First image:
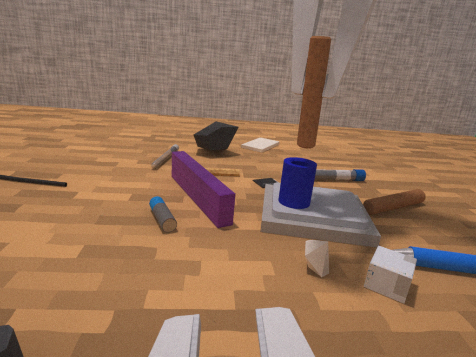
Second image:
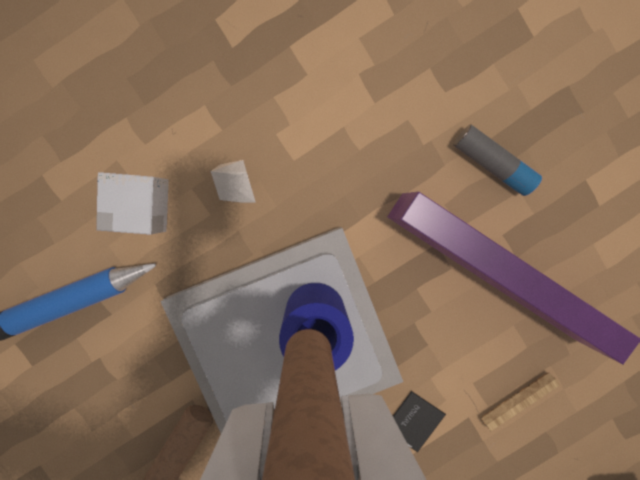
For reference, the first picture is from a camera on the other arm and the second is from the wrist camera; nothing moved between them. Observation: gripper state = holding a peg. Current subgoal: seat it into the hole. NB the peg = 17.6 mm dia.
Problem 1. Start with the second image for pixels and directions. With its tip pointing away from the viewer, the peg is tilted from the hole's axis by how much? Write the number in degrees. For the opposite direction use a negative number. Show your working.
Tip at [308, 350]
50 mm back along its center line: [308, 416]
If it were straight, that would be at [306, 426]
The difference has a component of 9.6 px toward the viewer
At about 3.72 px/mm, that's 9.6 / 3.72 = 2.6 mm
Its tail end leans asin(2.6 / 50) = 3° that way, so its tip points away from the viewer
Final answer: +3
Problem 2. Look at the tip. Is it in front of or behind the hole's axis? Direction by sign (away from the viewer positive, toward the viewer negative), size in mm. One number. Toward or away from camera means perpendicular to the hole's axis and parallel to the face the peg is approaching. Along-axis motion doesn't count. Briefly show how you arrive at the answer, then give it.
The second image: tip at [308, 350], hole at [316, 339]
The first image: tip at [305, 146], hole at [300, 162]
Let g be the gap along the axis, d the offset away from the second image's camera, and s the offset to the right in the second image
s ≈ -3.4 mm
In the second image it looks 3.9 mm out along the axis: 0.35 g + 0.94 d + 0.03 s = 3.9
In the first image it looks 15.8 mm out along the axis: 0.96 g + 0.28 d + 0.08 s = 15.8
Solving: g = 17.4 mm, d = -2.2 mm
Final answer: -2.2
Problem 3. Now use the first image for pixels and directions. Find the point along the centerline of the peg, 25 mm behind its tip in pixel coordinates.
[309, 120]
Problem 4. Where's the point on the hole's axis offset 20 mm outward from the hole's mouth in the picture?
[303, 142]
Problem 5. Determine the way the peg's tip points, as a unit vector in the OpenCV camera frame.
[-0.05, 0.92, 0.39]
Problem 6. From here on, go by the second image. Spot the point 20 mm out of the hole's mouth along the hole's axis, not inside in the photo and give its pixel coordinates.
[317, 358]
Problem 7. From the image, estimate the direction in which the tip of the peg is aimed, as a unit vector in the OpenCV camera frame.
[-0.03, -0.04, 1.00]
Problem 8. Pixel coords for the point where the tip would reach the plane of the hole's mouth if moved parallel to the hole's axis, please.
[308, 335]
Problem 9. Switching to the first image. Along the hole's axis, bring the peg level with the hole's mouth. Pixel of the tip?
[303, 163]
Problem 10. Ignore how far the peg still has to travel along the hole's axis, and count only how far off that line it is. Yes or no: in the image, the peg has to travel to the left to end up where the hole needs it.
Yes
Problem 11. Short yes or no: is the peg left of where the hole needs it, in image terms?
No
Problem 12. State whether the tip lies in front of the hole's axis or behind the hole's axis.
in front
